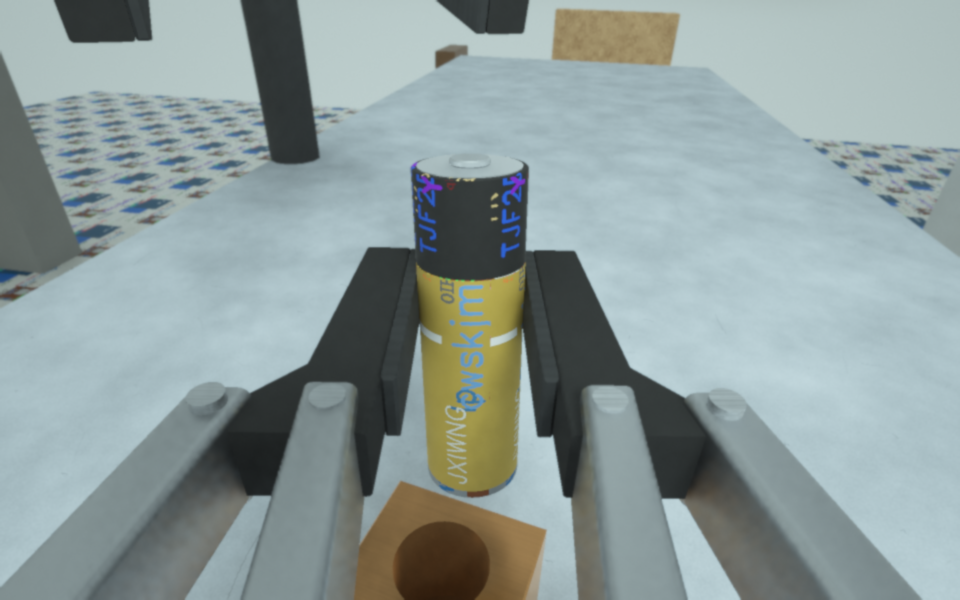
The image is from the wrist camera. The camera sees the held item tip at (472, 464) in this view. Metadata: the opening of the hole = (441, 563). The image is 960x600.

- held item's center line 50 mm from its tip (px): (470, 268)
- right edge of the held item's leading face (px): (517, 462)
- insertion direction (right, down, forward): [-0.03, 0.86, 0.52]
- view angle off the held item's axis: 46 deg
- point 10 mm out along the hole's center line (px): (440, 536)
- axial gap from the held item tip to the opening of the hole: 19 mm
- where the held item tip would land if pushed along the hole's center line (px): (471, 515)
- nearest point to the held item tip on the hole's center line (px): (440, 511)
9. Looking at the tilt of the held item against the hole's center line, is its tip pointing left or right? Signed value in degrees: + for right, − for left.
+1
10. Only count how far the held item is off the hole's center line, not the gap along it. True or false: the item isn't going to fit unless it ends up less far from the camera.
True
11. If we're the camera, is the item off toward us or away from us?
away from us
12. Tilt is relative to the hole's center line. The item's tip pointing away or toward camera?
toward
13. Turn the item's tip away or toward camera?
away
